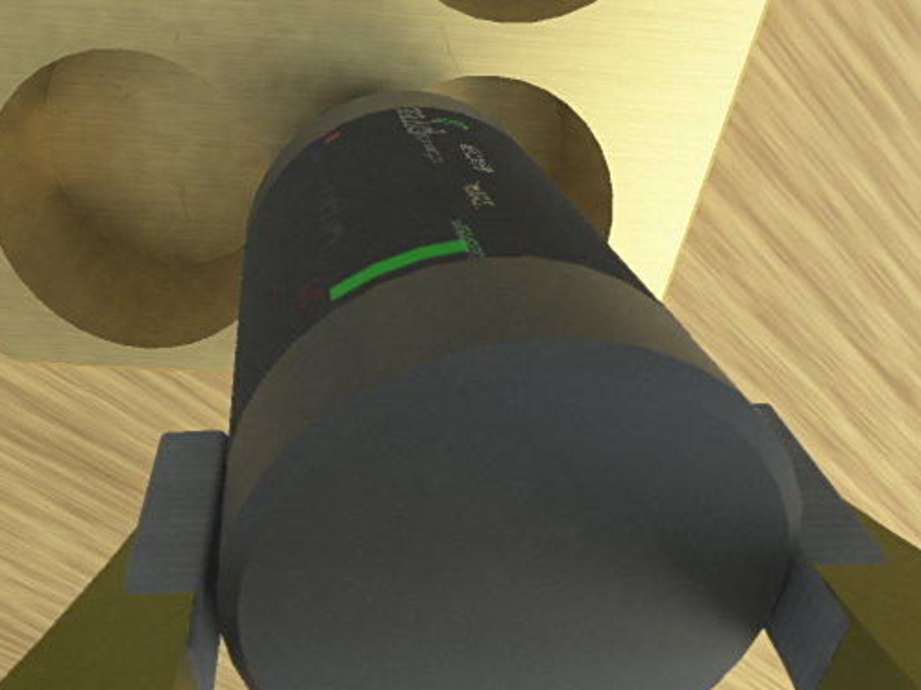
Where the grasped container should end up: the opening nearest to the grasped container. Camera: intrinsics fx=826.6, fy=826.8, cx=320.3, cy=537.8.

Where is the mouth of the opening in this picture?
(465, 237)
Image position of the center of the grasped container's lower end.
(393, 254)
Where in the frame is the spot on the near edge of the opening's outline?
(431, 85)
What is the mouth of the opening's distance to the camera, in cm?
17.3 cm
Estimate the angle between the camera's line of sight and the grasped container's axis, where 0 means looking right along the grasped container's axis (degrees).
21°
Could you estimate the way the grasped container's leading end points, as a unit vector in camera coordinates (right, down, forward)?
[-0.04, -0.63, 0.78]
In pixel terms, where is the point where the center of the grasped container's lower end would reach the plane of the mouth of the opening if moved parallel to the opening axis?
(390, 231)
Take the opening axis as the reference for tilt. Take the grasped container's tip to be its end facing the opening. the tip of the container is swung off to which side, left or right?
left
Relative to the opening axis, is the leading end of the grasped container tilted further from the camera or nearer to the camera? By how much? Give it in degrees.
Further, 1°
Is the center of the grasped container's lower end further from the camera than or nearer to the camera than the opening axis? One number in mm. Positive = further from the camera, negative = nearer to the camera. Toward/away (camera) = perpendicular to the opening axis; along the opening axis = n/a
-6
